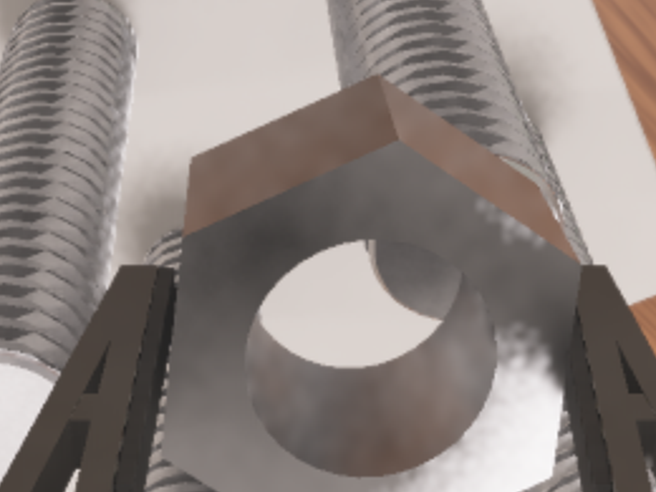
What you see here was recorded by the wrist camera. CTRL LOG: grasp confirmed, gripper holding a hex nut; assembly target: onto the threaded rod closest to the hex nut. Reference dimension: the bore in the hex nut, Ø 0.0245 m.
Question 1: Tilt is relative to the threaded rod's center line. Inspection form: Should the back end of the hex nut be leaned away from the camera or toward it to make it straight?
The back end should be leaned 12° away from the camera.
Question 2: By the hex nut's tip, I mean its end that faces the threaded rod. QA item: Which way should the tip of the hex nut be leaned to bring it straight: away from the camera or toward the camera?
The tip should be leaned 12° toward the camera.
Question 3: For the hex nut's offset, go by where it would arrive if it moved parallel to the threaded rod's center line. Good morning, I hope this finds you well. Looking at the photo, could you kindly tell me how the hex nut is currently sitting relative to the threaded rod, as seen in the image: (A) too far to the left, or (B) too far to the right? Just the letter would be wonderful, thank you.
A
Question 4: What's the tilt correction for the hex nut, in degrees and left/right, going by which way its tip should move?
2° right
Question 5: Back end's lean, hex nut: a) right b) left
a
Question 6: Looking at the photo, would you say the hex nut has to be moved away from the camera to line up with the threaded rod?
Yes
